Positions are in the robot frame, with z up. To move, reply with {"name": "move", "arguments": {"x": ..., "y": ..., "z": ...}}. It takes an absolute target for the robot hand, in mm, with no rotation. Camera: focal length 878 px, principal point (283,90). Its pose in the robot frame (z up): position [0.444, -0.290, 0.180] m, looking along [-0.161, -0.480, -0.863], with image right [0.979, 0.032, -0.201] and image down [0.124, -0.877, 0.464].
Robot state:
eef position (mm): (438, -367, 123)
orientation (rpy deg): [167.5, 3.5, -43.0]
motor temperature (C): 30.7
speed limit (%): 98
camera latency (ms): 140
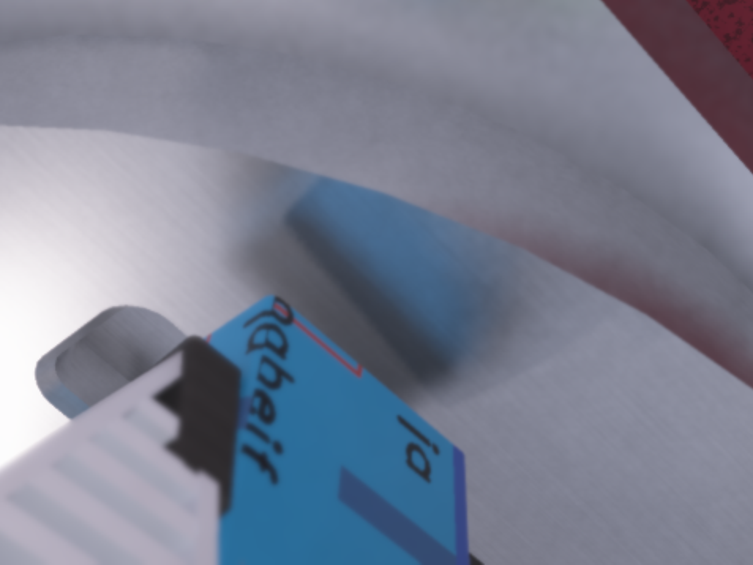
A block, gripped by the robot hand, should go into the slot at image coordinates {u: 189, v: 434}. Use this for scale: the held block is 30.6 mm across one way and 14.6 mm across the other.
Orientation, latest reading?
[167.5, 3.5, -43.0]
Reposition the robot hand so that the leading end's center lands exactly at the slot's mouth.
{"name": "move", "arguments": {"x": 420, "y": -385, "z": 116}}
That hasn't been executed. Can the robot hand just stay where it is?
{"name": "move", "arguments": {"x": 438, "y": -367, "z": 123}}
